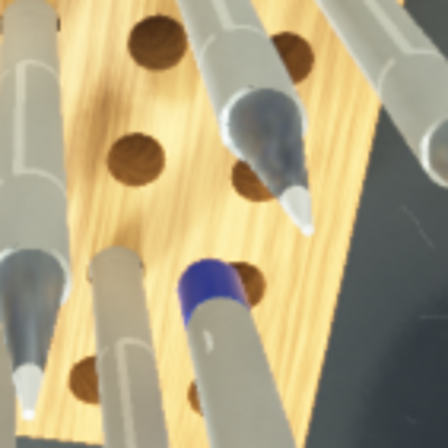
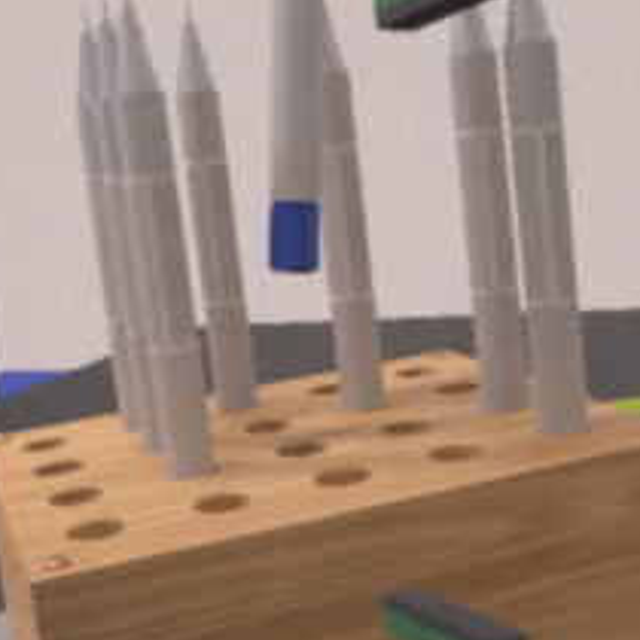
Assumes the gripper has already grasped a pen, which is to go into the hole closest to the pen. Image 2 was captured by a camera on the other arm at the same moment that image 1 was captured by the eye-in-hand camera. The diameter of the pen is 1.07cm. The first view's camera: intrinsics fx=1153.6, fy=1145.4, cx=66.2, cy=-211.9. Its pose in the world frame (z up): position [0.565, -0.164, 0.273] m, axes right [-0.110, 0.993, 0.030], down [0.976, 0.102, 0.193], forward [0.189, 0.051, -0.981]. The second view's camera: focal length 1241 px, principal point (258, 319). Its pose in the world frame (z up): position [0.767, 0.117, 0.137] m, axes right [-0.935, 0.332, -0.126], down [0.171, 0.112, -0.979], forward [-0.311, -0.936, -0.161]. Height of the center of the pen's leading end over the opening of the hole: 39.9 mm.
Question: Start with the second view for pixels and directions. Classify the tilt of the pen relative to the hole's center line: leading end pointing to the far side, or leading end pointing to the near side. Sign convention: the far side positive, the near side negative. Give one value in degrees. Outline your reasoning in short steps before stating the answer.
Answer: If it were straight, the pen would be seen about 83° from end-on
It's seen about 88° from end-on
Its tail end leans 88 - 83 = 5° to the far side, so its leading end points to the near side
Answer: -5

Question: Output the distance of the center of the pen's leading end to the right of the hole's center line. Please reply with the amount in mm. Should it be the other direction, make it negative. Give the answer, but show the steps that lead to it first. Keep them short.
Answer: Leading end at (294, 272), hole at (301, 449)
Gap along the axis ≈ 39.9 mm
Pushed straight in, it lands at (316, 457)
Its miss has a component of 14.1 px right
Scale that way ≈ 4.63 px/mm
Offset = 14.1 / 4.63 = 3.0 mm
Answer: 3.0

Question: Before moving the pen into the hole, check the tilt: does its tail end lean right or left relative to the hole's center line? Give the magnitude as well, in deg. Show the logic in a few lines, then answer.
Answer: Leading end at (294, 272)
50 mm back along its center line: (297, 28)
If it were straight, that would be at (263, 28)
The difference has a component of 33.3 px right
At about 4.93 px/mm, that's 33.3 / 4.93 = 6.8 mm
Its tail end leans asin(6.8 / 50) = 8° that way, so its leading end points left
Answer: 8 degrees right

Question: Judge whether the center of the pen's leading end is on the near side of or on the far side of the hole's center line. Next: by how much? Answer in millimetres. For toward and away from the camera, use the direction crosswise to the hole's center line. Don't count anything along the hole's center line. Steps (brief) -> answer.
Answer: The second view: leading end at (294, 272), hole at (301, 449)
The first view: leading end at (208, 287), hole at (136, 160)
Let g be the gap along the axis, d the offset away from the second view's camera, and s the offset to the right in the second view
s ≈ 3.1 mm
In the second view it looks 36.4 mm out along the axis: 0.96 g + 0.27 d = 36.4
In the first view it looks 8.1 mm across the axis (right is positive): -0.81 d + 0.59 s = 8.1
Solving: g = 40.1 mm, d = -7.7 mm
Answer: 7.7 mm to the near side

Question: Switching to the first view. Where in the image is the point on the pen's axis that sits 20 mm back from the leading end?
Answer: (226, 350)

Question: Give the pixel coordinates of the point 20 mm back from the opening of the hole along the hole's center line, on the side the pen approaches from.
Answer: (146, 216)

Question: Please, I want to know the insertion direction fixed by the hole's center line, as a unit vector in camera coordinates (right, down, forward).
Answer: [-0.03, -0.19, 0.98]

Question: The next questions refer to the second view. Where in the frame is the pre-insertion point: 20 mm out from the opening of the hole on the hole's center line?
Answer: (290, 360)

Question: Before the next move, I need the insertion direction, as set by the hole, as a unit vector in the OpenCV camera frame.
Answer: [0.13, 0.98, 0.16]

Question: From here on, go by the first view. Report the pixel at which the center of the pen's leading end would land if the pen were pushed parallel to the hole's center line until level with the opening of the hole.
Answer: (178, 162)

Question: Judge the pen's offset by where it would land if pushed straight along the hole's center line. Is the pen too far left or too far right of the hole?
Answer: right
